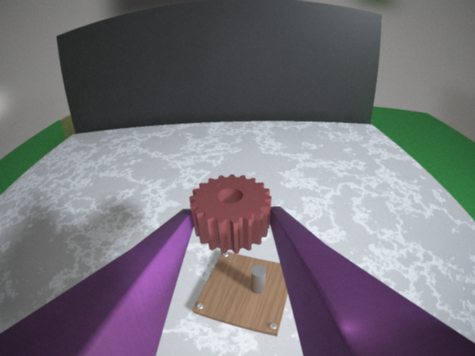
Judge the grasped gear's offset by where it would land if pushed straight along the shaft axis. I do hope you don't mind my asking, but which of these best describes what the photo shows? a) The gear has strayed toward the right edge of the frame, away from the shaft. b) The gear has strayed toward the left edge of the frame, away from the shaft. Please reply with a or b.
b

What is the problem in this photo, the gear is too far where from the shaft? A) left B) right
A

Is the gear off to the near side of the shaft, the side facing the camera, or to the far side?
near

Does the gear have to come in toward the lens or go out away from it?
out
